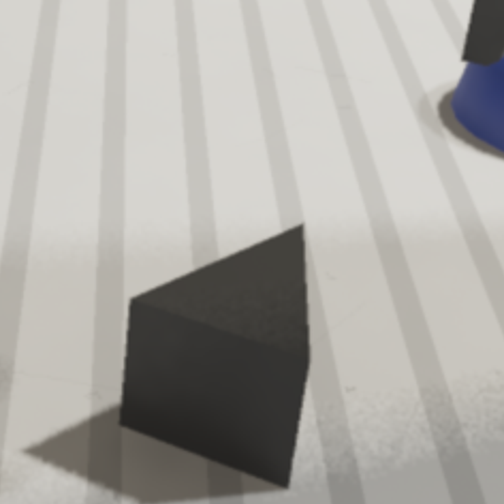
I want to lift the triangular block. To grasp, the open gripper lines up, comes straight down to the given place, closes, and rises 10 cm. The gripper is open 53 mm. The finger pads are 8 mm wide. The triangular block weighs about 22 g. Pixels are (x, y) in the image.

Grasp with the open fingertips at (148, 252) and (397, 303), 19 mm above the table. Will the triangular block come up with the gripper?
Yes
